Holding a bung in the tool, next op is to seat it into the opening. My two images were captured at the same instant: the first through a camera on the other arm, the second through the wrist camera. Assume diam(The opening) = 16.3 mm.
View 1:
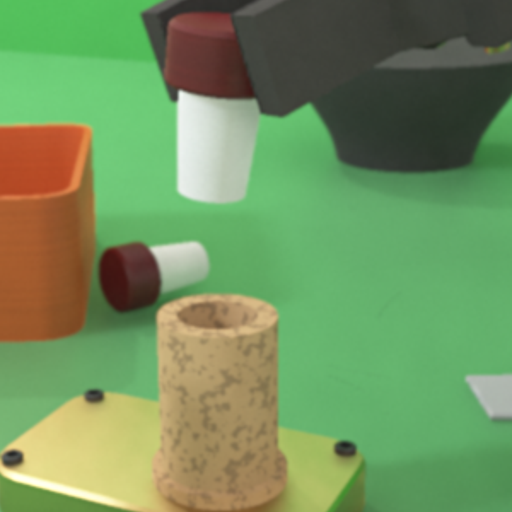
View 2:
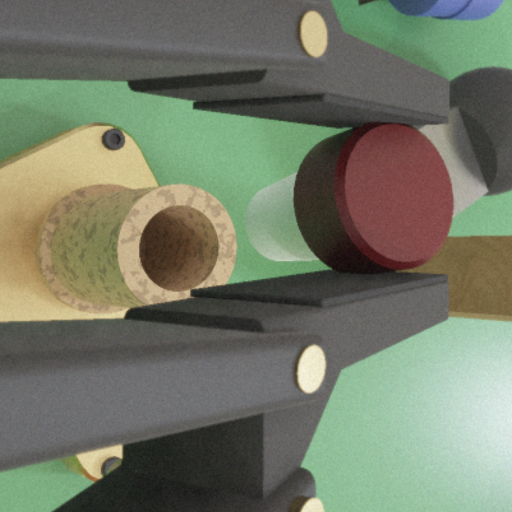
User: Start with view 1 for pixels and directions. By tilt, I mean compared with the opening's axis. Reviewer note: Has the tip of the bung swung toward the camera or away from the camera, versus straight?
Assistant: The tip has swung 3.5° away from the camera.

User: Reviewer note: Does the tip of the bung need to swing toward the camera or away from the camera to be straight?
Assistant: The tip needs to swing 3.5° toward the camera.

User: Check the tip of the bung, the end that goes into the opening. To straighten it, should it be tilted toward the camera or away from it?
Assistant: Toward the camera

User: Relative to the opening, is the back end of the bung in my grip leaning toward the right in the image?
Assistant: Yes

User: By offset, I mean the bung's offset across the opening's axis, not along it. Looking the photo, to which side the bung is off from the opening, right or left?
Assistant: Left

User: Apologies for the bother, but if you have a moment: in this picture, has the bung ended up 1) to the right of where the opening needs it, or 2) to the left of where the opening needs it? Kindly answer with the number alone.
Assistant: 2

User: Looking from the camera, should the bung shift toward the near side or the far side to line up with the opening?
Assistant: Far side

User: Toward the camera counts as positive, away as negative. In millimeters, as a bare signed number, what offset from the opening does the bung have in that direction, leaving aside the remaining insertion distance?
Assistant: 5.6

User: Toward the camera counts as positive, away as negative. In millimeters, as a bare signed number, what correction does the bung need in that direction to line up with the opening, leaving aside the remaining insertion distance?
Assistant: -5.6
